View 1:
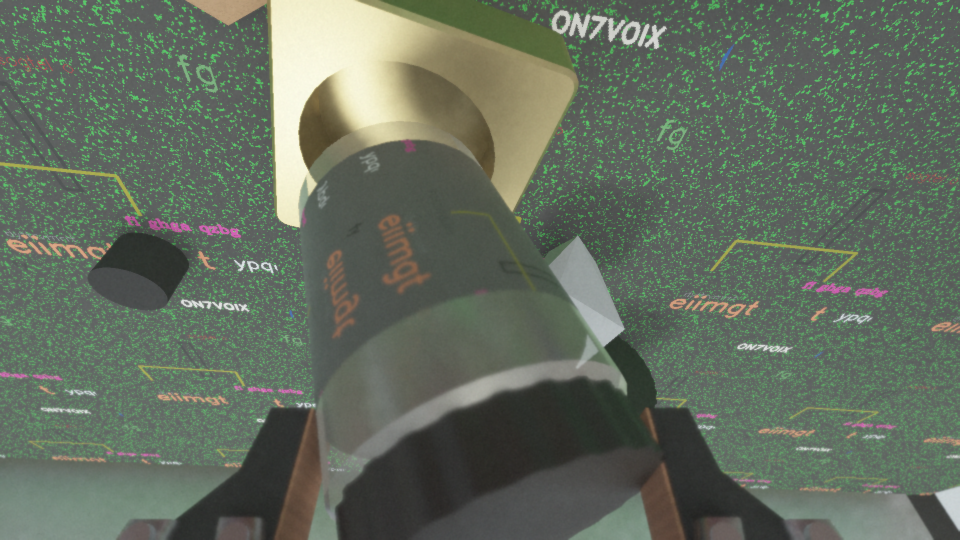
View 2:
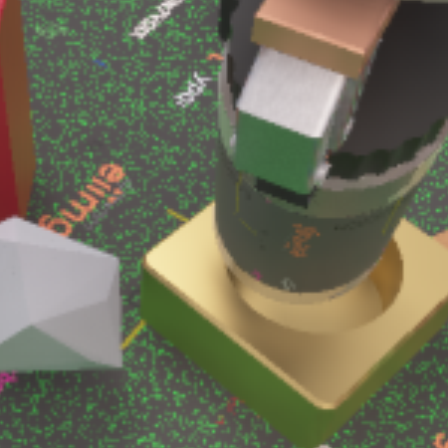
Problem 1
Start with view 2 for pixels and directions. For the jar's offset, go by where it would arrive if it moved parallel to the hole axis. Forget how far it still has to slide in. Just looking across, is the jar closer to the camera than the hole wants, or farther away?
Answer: farther away

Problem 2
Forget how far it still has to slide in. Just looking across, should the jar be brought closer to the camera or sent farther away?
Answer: closer

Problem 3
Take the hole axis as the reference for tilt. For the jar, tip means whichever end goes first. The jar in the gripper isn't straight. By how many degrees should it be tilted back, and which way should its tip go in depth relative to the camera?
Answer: 20°, tip toward the camera

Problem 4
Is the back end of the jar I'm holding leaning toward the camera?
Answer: Yes.

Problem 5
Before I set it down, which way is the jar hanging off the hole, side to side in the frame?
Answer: Left
